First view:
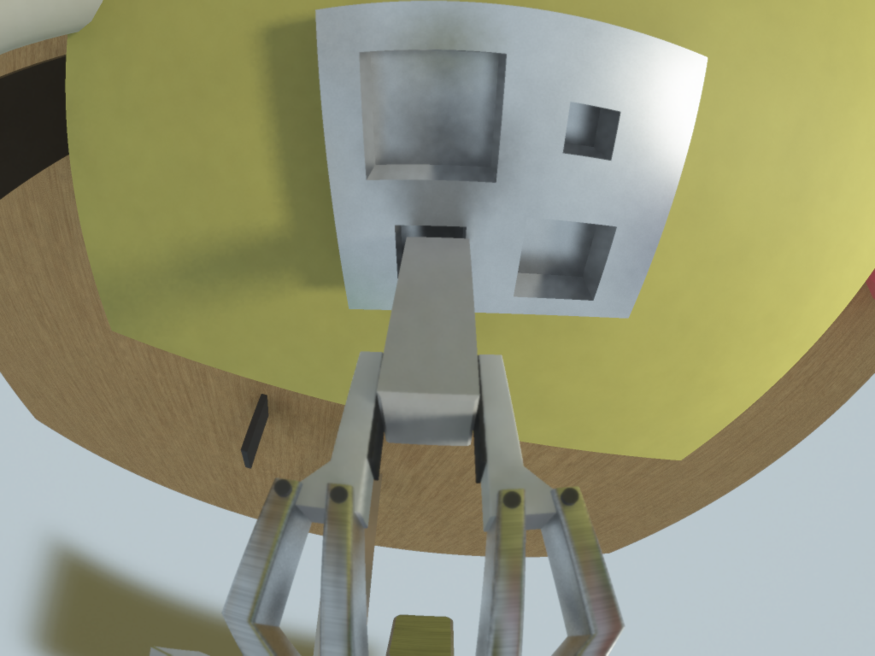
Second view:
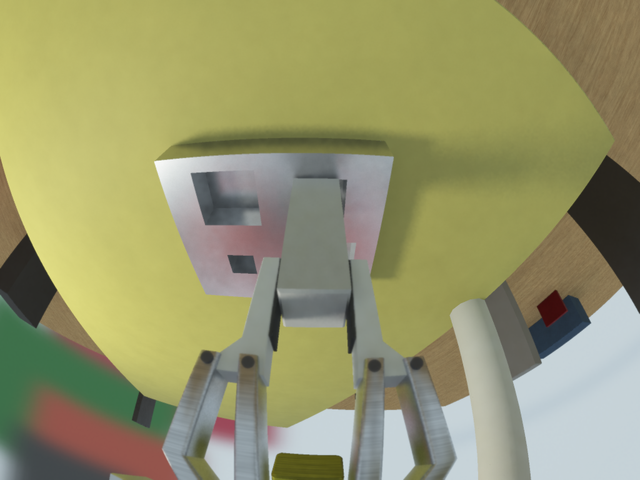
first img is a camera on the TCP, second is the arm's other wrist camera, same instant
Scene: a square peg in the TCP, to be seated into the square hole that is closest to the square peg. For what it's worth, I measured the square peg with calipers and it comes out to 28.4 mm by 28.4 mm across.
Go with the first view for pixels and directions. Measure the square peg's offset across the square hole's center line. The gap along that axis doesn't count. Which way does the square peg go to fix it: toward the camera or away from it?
Toward the camera, 3.0 mm.
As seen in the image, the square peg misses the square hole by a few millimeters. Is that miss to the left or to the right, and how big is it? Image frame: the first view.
To the right, 3.6 mm
